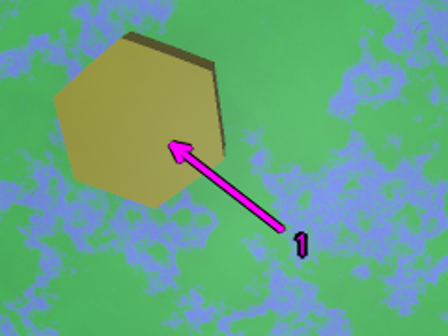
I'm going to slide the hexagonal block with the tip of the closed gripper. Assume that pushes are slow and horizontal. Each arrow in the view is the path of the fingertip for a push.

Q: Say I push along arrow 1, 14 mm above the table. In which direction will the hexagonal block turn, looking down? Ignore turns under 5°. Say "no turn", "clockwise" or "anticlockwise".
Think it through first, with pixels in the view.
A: The push goes from (281, 229) to (173, 145).
In the view, it goes mostly left.
The center of mass is at (142, 120).
The push's line passes through the center of mass.
Pushing left, through the center of mass, slides it with almost no turn.
Answer: no turn
